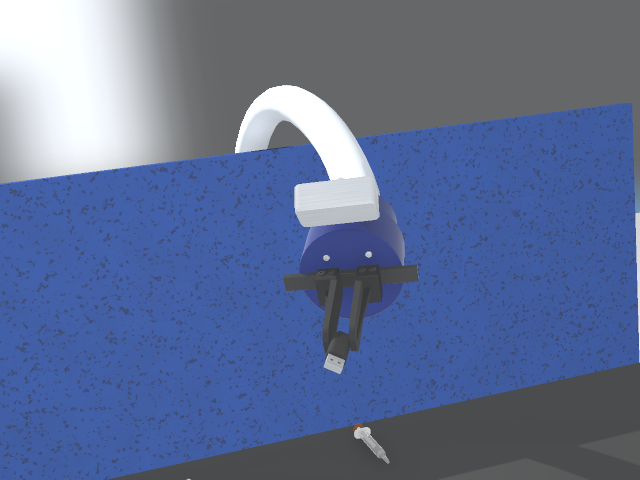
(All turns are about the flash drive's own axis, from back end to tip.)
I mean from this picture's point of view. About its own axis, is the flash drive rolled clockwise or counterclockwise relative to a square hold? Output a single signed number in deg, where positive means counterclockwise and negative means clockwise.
-29
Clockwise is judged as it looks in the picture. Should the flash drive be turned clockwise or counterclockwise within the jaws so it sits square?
Counterclockwise
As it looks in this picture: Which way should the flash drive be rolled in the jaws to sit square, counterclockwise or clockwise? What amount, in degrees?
29° counterclockwise
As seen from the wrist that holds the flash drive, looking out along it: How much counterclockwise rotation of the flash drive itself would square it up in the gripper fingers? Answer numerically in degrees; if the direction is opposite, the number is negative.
-29
